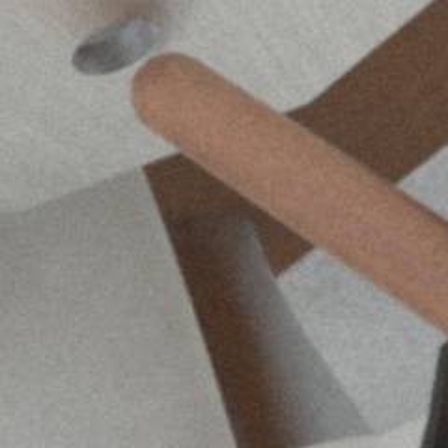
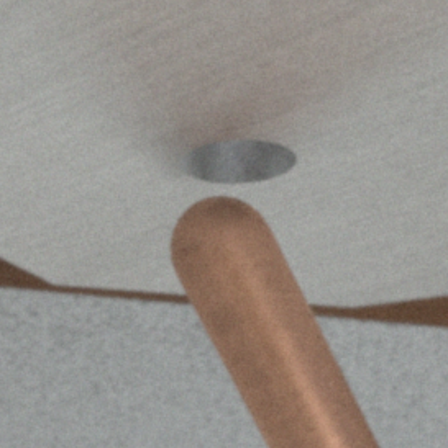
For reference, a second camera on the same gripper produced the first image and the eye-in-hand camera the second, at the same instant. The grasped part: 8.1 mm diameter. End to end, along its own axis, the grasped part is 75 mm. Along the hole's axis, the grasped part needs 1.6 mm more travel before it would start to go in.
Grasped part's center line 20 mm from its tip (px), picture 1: [294, 175]
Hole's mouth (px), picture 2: [238, 163]
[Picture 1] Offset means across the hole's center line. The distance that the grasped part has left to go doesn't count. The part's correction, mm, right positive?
-1.3 mm
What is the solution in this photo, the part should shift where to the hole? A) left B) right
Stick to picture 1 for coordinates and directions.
A
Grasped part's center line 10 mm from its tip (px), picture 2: [260, 323]
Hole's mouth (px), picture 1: [115, 48]
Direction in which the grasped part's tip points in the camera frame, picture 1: [-0.77, -0.49, 0.42]
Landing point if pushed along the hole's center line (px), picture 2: [196, 181]
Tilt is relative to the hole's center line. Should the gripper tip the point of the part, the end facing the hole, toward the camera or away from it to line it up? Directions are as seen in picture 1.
Toward the camera
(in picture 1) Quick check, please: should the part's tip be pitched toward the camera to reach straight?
Yes
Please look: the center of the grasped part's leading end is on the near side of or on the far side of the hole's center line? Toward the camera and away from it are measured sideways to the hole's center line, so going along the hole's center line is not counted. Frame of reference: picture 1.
Far side
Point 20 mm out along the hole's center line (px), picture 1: [206, 228]
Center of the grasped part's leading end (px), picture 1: [145, 76]
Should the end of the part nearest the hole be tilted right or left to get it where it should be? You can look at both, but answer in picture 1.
right
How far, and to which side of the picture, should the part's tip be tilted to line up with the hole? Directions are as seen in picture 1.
22.7° to the right
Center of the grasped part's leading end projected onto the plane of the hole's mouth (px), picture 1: [139, 63]
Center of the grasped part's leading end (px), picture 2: [197, 202]
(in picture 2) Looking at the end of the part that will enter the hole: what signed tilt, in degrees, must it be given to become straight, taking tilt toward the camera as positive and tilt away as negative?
-13.8°
